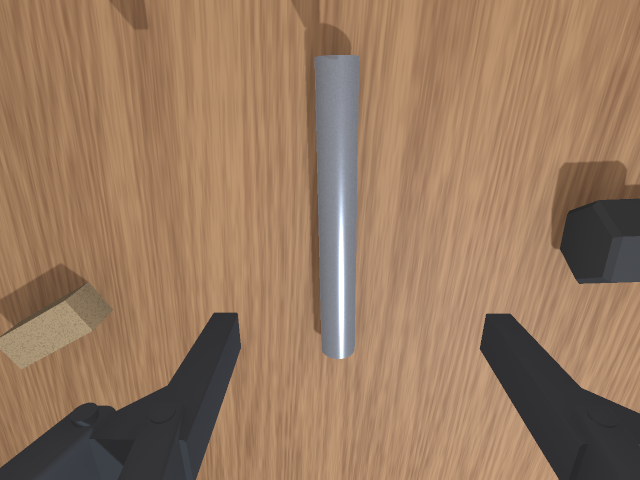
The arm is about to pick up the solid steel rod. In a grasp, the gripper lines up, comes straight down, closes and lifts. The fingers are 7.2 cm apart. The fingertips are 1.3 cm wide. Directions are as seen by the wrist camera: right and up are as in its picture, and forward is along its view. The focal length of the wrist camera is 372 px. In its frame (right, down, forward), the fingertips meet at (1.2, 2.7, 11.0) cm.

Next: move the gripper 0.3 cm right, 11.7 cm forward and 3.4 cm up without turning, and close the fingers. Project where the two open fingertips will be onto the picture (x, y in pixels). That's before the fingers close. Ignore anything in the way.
(285, 228) and (403, 227)

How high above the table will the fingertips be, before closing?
2.1 cm

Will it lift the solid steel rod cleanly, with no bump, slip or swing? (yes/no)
no

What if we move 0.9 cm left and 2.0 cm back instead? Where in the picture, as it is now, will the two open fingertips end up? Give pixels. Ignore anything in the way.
(185, 350) and (480, 352)

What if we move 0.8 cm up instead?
(239, 305) and (482, 306)

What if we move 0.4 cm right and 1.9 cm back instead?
(238, 349) and (533, 351)
